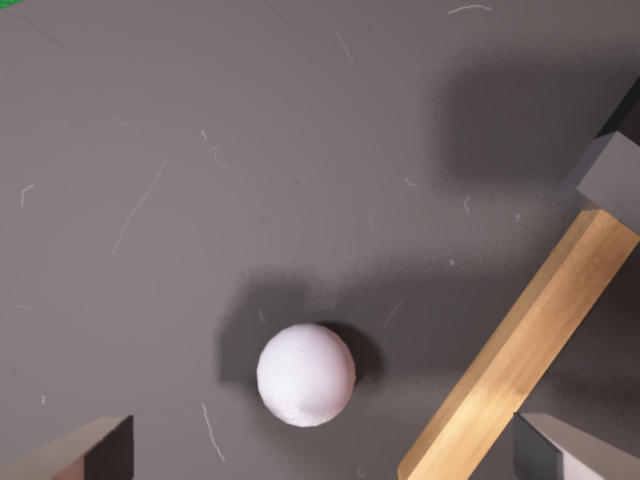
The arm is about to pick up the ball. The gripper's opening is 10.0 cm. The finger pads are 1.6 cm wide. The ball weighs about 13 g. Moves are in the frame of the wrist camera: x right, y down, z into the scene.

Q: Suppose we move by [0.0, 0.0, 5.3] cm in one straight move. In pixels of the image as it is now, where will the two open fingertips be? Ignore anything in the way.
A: [195, 377] and [450, 375]

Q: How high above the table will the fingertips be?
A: 0.3 cm

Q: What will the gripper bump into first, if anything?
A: The paintbrush
